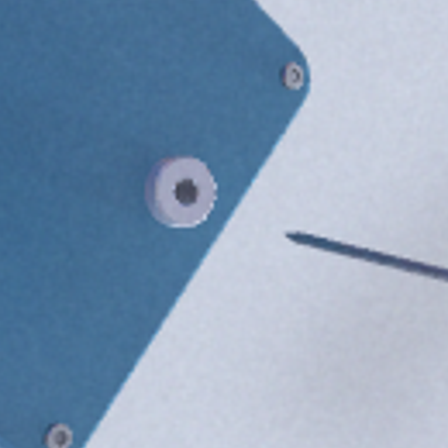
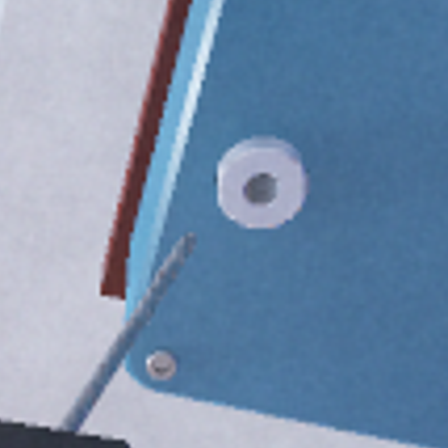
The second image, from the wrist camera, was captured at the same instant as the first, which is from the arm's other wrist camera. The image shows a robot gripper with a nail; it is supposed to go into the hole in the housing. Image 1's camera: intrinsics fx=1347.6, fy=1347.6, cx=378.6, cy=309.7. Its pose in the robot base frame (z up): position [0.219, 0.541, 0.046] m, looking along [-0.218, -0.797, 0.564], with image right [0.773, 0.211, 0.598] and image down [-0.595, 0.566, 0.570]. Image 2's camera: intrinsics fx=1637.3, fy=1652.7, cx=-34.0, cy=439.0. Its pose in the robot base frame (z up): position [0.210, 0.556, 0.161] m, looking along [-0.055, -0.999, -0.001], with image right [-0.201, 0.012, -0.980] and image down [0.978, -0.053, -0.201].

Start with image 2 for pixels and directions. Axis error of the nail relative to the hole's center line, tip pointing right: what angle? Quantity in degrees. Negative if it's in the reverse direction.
14

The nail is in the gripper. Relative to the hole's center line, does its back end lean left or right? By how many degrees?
left, 14 degrees

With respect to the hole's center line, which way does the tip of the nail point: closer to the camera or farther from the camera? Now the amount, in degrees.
farther, 5 degrees

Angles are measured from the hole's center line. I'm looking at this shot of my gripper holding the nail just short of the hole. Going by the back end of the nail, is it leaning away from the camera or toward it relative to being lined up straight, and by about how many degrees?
Toward the camera, 5°

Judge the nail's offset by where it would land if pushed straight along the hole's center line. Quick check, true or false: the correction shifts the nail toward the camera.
False
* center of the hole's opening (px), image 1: [187, 191]
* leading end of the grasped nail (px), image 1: [283, 234]
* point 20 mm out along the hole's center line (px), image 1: [264, 192]
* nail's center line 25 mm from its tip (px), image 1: [422, 269]
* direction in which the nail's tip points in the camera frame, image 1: [-0.78, -0.22, 0.59]
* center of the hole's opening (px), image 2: [262, 190]
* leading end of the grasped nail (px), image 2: [194, 232]
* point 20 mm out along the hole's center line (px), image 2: [267, 273]
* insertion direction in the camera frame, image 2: [0.12, -0.57, 0.81]
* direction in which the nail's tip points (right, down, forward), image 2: [0.37, -0.49, 0.79]
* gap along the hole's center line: 16 mm
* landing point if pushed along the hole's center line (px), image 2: [195, 167]
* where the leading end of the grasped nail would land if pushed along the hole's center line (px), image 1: [220, 231]

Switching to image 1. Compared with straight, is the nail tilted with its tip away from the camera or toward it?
It's tilted with its tip toward the camera.

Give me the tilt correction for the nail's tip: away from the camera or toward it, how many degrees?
Away from the camera, 12°

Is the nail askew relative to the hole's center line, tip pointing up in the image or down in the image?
up

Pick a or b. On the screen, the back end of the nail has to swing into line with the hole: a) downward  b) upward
b
